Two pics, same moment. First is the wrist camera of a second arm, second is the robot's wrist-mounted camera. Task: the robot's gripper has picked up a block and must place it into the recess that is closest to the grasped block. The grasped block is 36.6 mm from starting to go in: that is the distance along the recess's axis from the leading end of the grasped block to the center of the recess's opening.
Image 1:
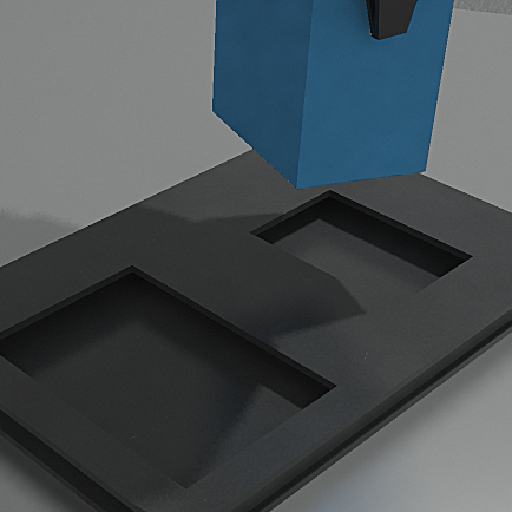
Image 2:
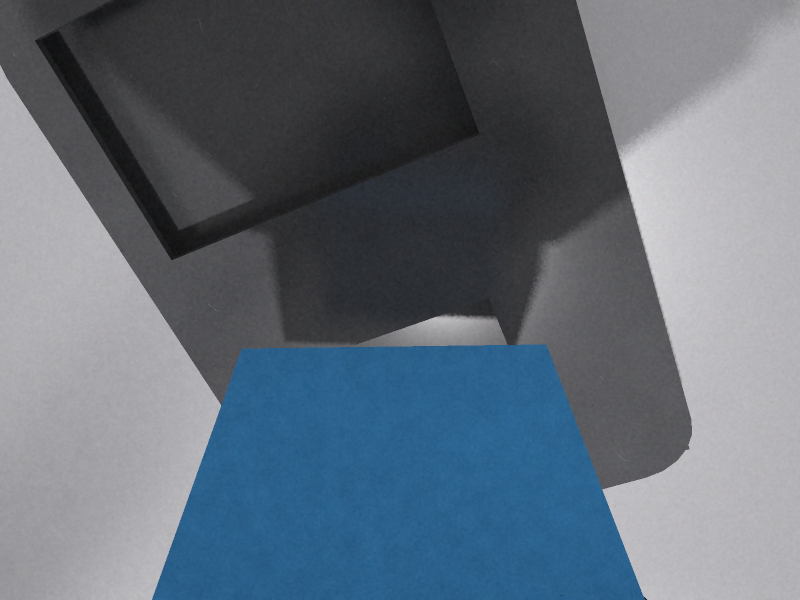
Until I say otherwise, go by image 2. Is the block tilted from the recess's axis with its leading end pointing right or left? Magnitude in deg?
left, 4°
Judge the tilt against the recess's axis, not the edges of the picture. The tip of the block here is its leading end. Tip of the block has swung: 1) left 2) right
1
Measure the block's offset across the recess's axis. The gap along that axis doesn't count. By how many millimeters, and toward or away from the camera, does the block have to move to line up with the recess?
18.8 mm away from the camera.
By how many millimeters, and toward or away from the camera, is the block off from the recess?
18.8 mm toward the camera.
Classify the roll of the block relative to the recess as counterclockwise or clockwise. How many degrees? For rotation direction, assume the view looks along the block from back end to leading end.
clockwise, 23°
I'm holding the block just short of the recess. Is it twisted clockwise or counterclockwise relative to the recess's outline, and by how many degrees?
Clockwise, 23 degrees.
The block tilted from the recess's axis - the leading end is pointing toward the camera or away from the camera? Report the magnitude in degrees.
toward, 3°
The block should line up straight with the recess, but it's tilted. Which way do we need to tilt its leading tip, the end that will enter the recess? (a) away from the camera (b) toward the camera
a
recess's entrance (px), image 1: (359, 244)
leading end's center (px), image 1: (313, 142)
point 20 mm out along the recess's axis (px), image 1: (366, 182)
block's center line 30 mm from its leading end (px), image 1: (324, 25)
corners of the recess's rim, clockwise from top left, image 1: (248, 232), (329, 189), (473, 256), (394, 307)
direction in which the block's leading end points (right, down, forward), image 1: [-0.04, 0.79, 0.61]
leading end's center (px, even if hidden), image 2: (395, 422)
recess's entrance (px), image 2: (411, 393)
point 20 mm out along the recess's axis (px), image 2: (409, 444)
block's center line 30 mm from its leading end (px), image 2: (397, 554)
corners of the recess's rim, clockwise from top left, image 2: (284, 369), (488, 298), (536, 418), (346, 474)
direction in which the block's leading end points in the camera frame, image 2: [-0.02, -0.50, 0.87]
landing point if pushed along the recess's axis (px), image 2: (403, 329)
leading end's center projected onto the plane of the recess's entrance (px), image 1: (304, 260)
